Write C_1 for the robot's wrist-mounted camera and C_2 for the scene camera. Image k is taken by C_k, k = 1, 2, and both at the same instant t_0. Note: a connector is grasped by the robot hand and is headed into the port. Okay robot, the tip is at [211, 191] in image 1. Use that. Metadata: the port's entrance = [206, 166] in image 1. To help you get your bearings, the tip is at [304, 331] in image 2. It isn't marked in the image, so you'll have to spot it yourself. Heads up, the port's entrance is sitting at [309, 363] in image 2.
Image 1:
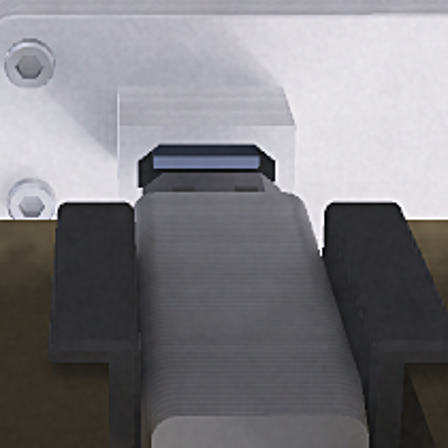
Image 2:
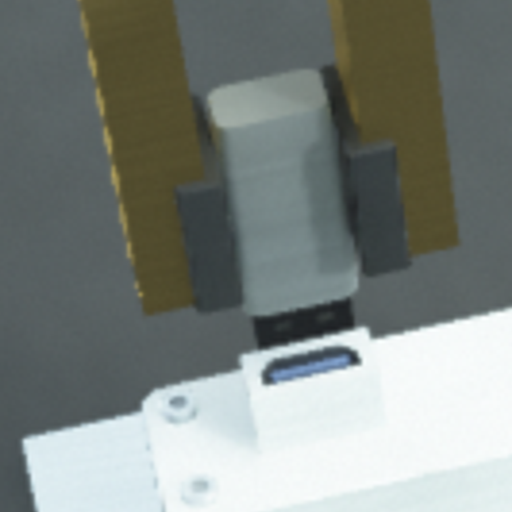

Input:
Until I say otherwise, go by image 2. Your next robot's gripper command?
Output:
It's lined up and straight, so slide it straight in.
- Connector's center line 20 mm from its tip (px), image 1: [228, 290]
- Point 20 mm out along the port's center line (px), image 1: [222, 256]
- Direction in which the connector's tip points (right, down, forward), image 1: [0.00, -0.28, 0.96]
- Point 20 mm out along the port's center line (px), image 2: [293, 264]
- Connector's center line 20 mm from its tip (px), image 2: [288, 231]
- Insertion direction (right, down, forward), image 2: [0.10, 0.74, 0.66]
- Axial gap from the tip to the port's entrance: 7 mm
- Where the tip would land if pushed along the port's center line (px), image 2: [309, 363]
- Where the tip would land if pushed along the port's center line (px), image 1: [206, 165]
